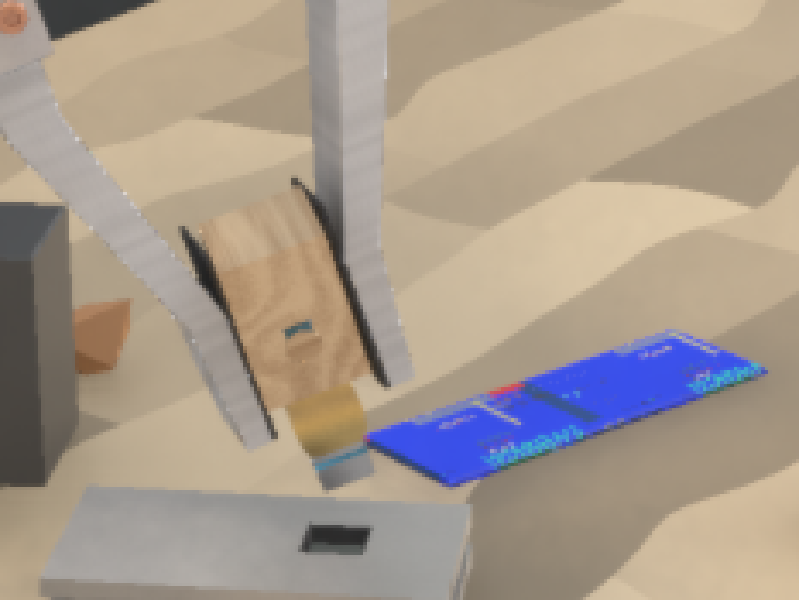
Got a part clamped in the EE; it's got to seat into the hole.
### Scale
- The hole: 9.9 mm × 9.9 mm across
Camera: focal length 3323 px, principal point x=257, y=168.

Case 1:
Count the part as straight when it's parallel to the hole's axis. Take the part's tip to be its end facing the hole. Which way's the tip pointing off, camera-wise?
Away from the camera.
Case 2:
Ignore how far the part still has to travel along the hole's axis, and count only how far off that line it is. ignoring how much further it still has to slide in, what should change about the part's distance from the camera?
make it closer
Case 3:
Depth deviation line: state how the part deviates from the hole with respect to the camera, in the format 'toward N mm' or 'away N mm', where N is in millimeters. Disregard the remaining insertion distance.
away 10.1 mm
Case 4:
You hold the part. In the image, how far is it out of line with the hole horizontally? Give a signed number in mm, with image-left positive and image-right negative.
-1.7 mm
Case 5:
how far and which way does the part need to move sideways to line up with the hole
1.7 mm left
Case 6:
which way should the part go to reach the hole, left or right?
left
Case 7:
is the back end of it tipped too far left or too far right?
left
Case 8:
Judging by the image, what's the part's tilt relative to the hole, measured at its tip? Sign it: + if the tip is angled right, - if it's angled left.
15°
